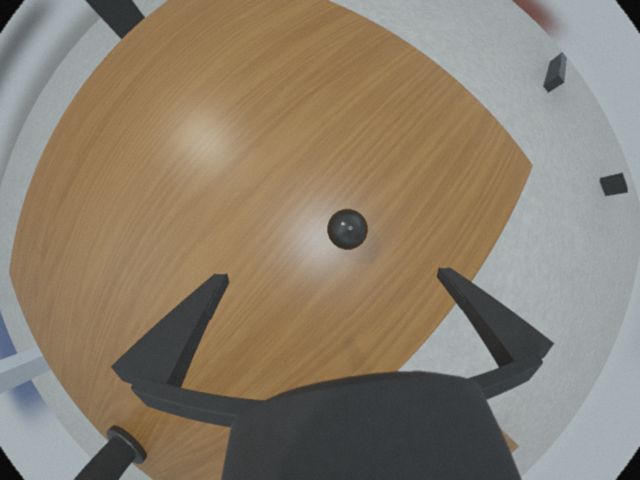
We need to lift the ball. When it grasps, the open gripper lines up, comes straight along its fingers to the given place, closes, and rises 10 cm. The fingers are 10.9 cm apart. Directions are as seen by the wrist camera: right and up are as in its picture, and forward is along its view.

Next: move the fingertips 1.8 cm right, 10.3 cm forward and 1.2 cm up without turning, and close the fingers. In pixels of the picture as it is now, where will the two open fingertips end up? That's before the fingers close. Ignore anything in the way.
(288, 248) and (403, 245)

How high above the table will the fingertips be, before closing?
1.3 cm

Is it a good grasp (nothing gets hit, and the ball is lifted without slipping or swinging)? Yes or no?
No
